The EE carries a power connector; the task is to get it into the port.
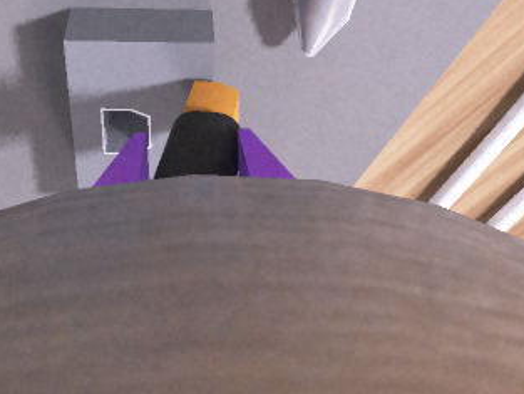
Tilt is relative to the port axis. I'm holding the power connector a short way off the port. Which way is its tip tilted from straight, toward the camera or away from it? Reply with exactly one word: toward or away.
away

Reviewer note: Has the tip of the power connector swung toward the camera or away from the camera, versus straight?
The tip has swung 4.7° away from the camera.

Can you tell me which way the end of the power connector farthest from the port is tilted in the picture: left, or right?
Left

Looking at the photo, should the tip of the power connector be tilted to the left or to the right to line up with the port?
To the left.

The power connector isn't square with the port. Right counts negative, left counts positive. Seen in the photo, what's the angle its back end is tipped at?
11.4°

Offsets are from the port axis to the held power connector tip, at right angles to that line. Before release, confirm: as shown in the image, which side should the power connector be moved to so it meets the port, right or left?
Left

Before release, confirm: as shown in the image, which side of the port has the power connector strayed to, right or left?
Right

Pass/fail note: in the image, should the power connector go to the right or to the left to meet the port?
To the left

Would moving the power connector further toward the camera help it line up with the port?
No
